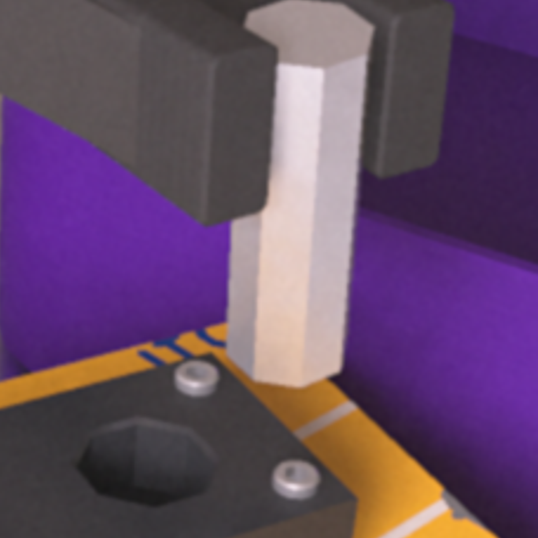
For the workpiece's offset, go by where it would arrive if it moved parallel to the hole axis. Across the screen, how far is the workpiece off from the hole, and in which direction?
15.7 mm to the right

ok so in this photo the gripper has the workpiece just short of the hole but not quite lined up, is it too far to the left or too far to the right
too far to the right

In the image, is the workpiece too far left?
No

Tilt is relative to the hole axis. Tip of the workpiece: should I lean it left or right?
Left.

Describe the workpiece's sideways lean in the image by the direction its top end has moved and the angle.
Left, 2.4°

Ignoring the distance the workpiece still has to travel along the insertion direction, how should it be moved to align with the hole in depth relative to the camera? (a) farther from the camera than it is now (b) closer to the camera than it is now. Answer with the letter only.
b

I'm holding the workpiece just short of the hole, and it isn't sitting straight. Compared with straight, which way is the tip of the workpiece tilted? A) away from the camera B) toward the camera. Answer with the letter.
A

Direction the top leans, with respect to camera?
Toward the camera.
